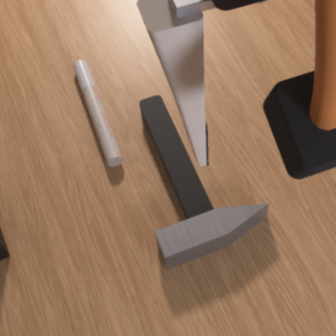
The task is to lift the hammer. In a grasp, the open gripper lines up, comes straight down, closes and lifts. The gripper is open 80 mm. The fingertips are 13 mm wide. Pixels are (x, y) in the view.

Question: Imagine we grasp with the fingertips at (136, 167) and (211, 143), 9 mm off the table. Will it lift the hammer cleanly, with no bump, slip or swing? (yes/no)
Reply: no
